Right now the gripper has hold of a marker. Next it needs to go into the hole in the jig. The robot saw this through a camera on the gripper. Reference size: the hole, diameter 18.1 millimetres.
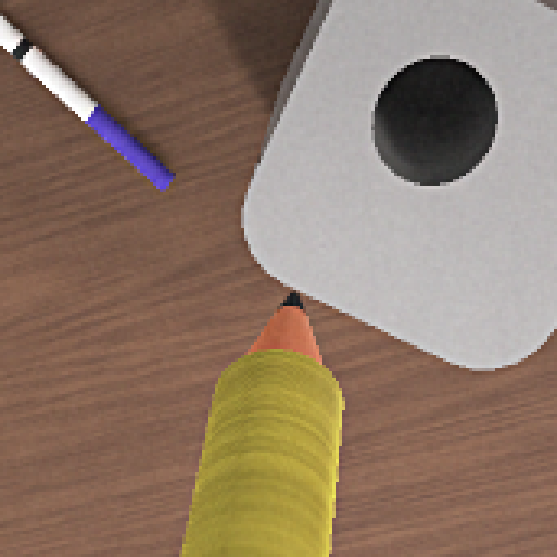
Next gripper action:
Tilt the marker's rear end 11° toward the viewer, pivoting on its leading end. Shift the marker 17.7 mm to the right and 15.5 mm toward the viewer. Then push it straight in.
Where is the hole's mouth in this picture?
[434, 123]
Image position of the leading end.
[293, 297]
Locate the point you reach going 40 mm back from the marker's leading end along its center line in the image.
[265, 489]
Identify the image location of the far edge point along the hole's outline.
[427, 185]
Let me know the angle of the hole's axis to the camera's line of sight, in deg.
15°
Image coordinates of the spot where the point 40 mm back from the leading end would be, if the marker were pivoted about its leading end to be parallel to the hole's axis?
[268, 432]
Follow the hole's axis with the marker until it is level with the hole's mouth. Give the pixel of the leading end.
[307, 223]
